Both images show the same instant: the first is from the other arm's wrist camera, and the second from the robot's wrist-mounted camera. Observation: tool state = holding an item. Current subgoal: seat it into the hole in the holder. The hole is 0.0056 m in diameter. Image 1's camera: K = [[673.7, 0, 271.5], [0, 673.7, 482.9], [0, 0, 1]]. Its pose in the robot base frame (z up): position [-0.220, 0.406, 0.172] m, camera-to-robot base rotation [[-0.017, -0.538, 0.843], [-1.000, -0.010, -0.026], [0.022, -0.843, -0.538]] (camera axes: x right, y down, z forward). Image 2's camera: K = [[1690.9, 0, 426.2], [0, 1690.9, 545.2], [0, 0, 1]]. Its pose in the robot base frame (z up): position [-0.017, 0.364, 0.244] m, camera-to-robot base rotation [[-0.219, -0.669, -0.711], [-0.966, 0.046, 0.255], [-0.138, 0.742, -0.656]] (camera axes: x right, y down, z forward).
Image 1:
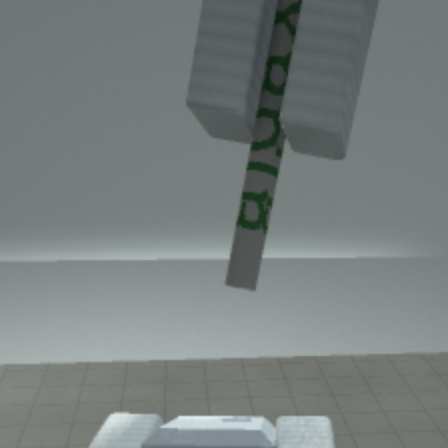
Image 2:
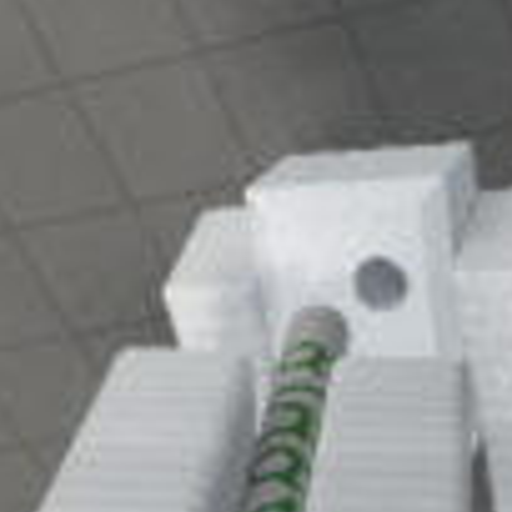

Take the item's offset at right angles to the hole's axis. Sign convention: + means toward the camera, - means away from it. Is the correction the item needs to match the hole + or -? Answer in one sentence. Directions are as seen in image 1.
The correction is +.

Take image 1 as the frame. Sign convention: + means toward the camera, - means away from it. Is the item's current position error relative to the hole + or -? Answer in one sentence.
The error is -.

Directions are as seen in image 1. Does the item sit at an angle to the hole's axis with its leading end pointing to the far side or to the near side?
far side

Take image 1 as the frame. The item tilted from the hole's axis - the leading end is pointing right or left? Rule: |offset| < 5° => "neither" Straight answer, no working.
left

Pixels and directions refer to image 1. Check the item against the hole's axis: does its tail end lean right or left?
right
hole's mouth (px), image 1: (236, 419)
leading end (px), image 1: (240, 287)
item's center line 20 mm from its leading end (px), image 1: (263, 165)
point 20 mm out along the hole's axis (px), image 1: (236, 301)
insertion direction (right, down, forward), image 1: [-0.01, 0.98, 0.18]
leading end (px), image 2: (319, 334)
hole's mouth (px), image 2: (380, 284)
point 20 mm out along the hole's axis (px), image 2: (326, 352)
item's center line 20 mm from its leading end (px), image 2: (299, 425)
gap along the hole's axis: 22.5 mm
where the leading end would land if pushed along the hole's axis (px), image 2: (381, 258)
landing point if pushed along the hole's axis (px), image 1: (239, 418)
